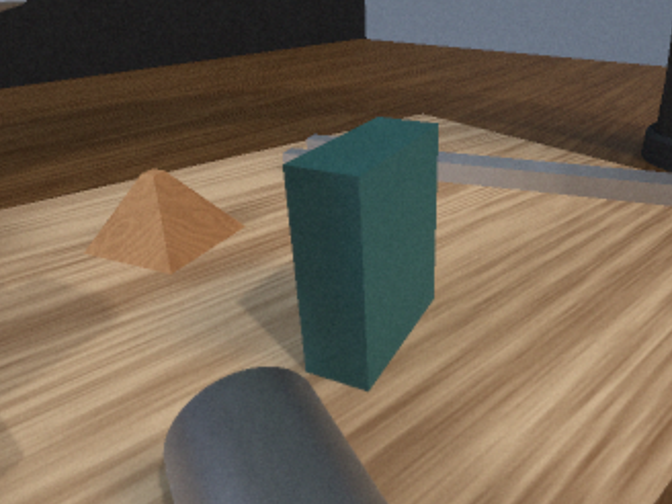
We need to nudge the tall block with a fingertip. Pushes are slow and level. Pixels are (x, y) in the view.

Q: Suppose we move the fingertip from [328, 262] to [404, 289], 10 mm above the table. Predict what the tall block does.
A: It slides, and turns clockwise by about 20° (seen from above).
